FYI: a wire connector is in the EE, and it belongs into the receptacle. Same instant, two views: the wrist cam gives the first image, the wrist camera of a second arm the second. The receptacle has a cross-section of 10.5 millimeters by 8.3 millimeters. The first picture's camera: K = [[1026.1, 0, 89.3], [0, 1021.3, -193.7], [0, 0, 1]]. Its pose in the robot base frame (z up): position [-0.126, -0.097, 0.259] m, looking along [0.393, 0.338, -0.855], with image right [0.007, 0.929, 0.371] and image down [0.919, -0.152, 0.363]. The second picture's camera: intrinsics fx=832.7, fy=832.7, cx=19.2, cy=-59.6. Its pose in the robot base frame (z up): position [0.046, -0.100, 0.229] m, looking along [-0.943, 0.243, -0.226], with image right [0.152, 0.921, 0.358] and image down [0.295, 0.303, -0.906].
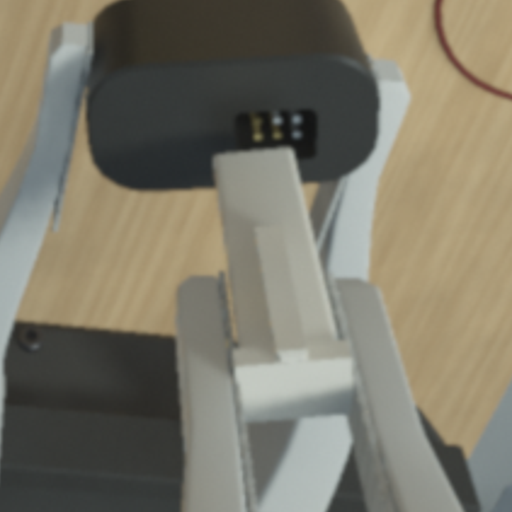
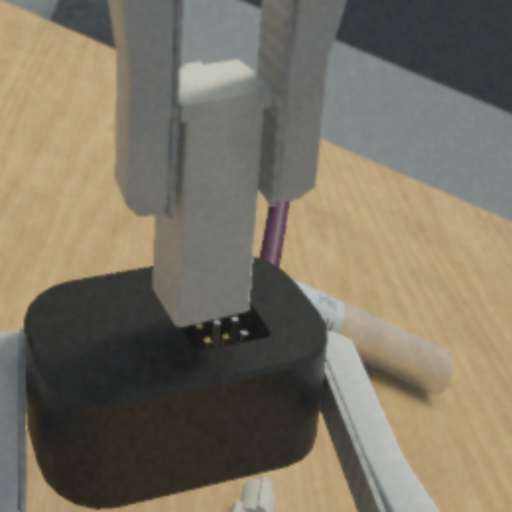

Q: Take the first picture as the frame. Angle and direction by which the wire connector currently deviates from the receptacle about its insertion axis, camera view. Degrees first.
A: 3° counterclockwise

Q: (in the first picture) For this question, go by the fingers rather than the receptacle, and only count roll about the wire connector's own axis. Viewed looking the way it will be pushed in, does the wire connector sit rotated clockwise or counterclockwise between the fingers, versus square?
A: counterclockwise

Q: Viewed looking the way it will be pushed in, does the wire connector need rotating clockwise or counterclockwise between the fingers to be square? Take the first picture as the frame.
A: clockwise

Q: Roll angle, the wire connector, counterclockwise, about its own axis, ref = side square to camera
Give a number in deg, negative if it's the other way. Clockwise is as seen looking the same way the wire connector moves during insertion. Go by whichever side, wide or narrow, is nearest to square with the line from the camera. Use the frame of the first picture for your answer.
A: -4

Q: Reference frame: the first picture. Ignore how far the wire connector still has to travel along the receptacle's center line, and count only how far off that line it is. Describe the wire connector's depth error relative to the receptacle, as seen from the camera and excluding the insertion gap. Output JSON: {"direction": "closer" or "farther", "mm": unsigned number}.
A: {"direction": "farther", "mm": 1}

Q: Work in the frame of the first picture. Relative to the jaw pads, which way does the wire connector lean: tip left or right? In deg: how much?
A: 0 degrees
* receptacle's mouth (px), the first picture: [276, 136]
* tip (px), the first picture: [254, 173]
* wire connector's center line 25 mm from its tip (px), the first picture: [287, 349]
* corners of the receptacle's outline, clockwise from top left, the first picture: [234, 112], [317, 108], [317, 159], [235, 163]
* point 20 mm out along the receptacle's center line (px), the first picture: [304, 260]
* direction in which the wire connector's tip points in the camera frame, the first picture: [0.01, -0.39, 0.92]
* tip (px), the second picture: [199, 299]
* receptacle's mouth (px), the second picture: [219, 320]
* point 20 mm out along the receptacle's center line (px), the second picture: [228, 183]
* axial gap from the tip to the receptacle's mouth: 5 mm
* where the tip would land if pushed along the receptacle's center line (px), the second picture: [197, 332]
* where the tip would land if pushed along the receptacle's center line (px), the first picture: [248, 145]
